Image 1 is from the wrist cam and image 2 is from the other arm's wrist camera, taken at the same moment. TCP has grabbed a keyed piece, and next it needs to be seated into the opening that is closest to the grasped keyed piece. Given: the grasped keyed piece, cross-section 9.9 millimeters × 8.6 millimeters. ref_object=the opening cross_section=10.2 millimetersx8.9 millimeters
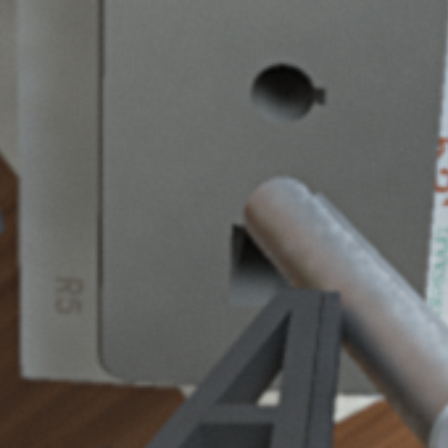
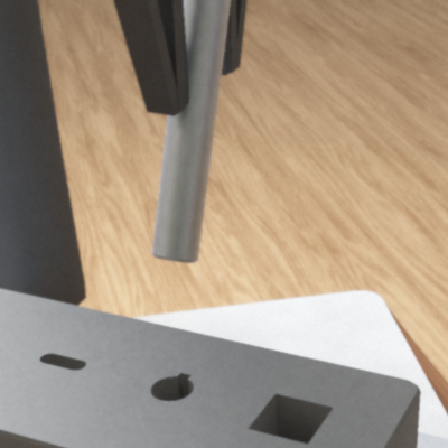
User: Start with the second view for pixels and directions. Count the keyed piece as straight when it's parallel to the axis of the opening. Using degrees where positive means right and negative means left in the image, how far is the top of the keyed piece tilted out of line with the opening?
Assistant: 14°
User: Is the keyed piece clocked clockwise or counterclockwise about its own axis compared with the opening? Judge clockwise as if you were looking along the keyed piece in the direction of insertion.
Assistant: Counterclockwise
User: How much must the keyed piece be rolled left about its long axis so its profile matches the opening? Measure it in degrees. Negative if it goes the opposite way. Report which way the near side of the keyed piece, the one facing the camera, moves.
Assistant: 4
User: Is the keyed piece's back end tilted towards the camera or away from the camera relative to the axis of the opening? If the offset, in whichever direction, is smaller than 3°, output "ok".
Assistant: Away
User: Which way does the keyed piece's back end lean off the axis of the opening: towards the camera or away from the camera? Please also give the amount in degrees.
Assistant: 23° away
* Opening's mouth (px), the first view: (283, 93)
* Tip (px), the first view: (275, 208)
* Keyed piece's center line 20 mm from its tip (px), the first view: (342, 285)
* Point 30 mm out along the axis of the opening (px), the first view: (262, 188)
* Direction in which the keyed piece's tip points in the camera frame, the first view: [-0.44, -0.32, 0.84]
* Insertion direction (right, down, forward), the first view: [0.00, -0.33, 0.94]
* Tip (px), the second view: (174, 260)
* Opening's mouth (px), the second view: (172, 388)
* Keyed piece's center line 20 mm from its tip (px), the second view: (188, 149)
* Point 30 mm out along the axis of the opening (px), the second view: (155, 255)
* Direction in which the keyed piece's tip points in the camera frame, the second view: [-0.15, 0.96, 0.22]
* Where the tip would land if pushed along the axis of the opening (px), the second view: (189, 387)
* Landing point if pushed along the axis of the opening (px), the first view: (293, 115)
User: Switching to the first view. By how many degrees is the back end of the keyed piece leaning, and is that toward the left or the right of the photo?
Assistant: 26°, toward the right.
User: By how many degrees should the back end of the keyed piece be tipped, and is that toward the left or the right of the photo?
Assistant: 26°, toward the left.
